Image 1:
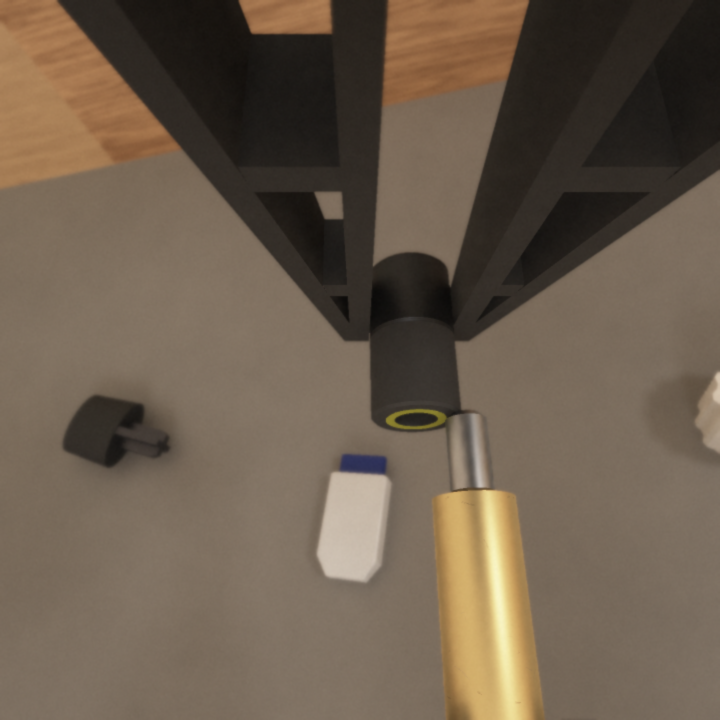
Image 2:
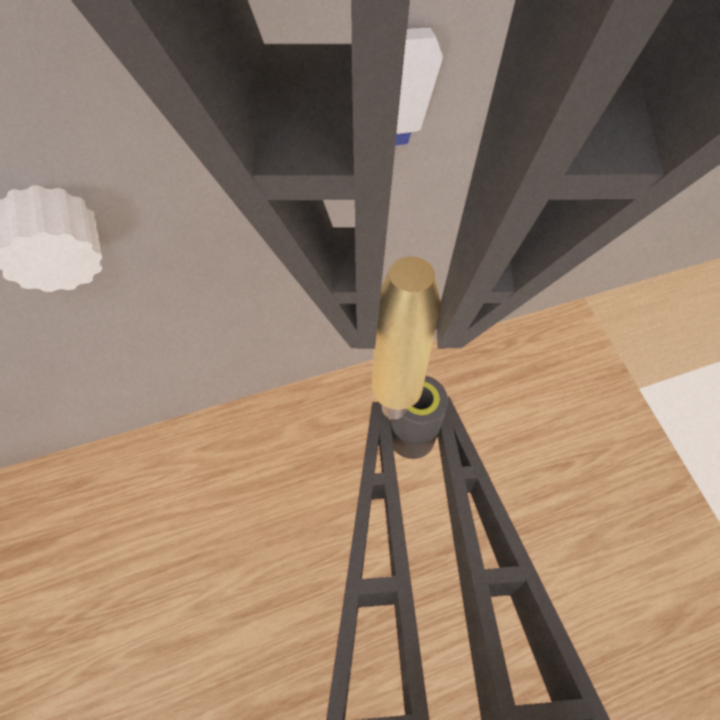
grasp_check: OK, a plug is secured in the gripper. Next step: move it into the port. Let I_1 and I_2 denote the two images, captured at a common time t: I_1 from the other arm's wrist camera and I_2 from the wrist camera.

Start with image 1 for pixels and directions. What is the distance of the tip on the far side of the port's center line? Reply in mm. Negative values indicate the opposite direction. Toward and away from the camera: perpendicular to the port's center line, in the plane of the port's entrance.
-1
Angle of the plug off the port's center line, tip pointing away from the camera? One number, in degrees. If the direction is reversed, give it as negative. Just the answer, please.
0
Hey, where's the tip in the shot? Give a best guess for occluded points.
(465, 414)
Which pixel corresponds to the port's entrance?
(416, 419)
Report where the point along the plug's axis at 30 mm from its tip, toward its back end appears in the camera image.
(490, 676)
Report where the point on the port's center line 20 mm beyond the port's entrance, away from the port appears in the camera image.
(424, 576)
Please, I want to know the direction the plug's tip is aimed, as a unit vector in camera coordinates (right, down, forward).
[-0.01, -0.90, 0.43]
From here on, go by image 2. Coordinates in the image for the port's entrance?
(420, 397)
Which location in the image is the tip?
(394, 409)
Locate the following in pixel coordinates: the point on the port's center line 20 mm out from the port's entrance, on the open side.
(431, 352)
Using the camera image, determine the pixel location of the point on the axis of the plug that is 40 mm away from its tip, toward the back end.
(408, 302)
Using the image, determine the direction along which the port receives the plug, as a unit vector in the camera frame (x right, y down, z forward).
[0.00, 0.50, 0.87]
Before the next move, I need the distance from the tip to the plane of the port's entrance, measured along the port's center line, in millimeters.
0 mm
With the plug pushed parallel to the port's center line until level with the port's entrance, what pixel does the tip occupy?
(394, 409)
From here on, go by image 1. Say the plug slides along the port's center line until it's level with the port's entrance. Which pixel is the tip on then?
(465, 413)
